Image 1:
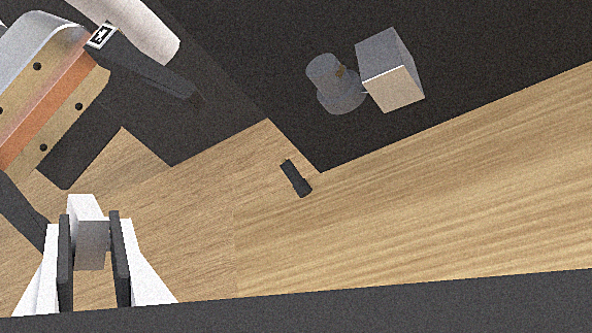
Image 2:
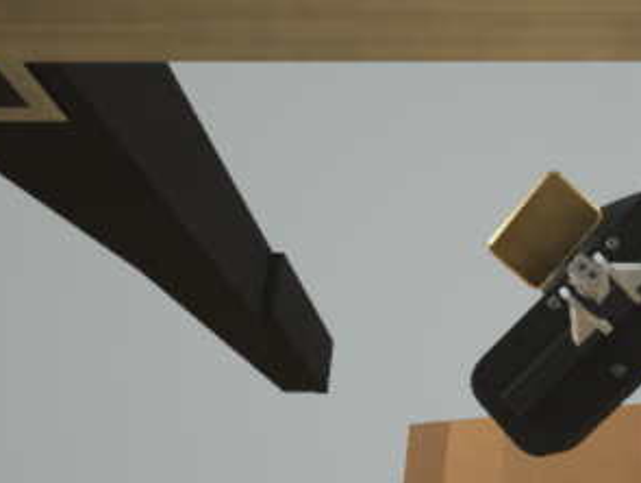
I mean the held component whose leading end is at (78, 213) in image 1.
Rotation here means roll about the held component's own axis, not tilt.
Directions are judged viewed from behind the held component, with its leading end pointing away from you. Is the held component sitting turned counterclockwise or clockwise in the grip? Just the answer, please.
Clockwise

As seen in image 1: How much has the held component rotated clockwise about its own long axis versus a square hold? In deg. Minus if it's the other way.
10

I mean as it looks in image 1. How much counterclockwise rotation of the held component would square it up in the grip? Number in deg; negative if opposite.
10
